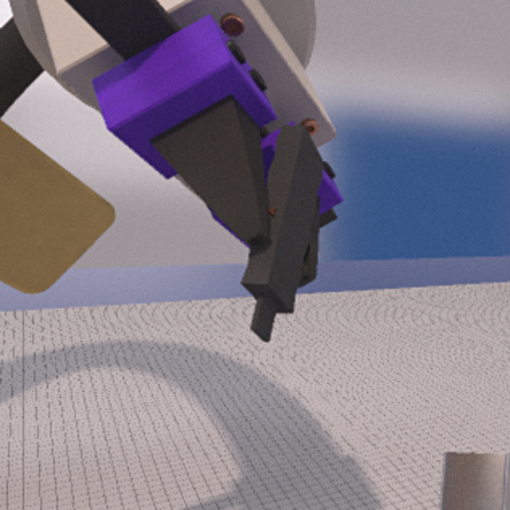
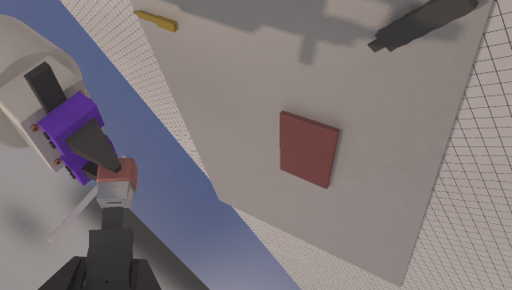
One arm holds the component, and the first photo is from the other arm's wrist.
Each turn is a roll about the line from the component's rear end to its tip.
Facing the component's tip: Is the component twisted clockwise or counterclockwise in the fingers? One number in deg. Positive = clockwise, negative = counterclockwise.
8.2
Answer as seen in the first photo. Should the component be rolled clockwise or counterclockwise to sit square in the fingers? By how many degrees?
counterclockwise, 8.2°
